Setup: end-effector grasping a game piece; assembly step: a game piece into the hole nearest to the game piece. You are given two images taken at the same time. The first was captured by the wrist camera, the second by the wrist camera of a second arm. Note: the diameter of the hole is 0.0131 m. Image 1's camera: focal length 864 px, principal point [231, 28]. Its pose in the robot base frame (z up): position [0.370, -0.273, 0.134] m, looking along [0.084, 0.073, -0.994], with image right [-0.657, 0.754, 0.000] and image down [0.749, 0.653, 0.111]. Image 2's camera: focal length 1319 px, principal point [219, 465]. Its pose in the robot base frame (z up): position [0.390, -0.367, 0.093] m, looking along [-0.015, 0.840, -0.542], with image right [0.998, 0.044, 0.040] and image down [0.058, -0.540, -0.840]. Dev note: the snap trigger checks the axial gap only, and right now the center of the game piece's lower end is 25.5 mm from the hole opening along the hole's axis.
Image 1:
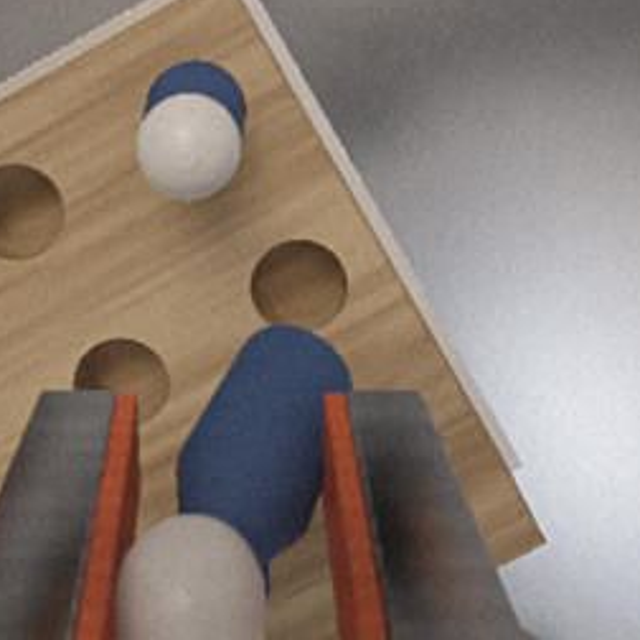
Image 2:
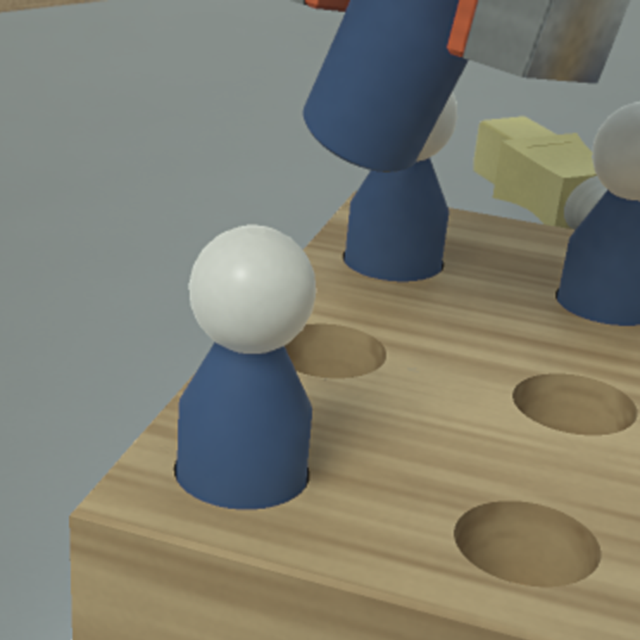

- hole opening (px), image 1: [299, 287]
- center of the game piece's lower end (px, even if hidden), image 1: [294, 377]
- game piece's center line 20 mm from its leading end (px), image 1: [228, 518]
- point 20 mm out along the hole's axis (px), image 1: [313, 361]
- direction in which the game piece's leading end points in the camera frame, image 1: [0.34, -0.21, 0.92]
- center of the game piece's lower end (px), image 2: [358, 136]
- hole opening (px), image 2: [328, 350]
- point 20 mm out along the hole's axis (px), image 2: [344, 180]
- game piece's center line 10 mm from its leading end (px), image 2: [400, 49]
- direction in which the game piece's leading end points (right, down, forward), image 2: [-0.33, 0.67, 0.67]
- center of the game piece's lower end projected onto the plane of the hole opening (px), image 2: [336, 361]
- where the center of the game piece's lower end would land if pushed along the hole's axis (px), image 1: [280, 279]
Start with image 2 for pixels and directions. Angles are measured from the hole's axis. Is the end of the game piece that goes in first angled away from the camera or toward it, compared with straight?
away
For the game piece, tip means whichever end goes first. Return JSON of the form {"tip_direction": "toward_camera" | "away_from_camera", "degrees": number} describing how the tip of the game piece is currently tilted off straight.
{"tip_direction": "away_from_camera", "degrees": 10.1}
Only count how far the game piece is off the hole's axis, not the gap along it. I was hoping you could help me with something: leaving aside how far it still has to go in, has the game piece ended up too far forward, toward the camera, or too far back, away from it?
forward
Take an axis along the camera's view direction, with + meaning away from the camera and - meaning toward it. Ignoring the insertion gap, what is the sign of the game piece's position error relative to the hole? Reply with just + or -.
-
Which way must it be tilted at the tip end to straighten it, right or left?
right
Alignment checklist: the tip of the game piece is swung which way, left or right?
left
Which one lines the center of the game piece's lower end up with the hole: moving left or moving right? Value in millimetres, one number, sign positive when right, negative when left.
-1
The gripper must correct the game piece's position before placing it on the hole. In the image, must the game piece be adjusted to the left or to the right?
To the left
